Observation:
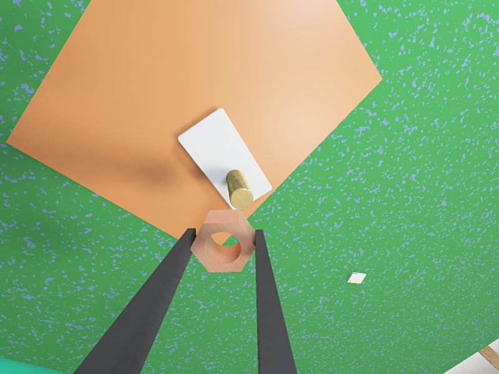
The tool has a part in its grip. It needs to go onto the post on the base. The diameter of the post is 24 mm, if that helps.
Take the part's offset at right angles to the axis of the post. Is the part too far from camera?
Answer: Yes
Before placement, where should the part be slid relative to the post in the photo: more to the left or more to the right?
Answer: It should be slid more to the right.
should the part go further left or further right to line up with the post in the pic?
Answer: further right
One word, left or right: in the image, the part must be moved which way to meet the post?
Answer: right
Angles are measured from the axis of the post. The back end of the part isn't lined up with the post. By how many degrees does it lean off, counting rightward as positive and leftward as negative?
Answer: -9.5°
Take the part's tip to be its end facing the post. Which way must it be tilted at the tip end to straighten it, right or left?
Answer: left
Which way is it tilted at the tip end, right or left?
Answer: right
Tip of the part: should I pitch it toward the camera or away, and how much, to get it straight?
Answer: Toward, 6.4°
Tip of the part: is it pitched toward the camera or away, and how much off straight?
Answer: Away, 6.4°
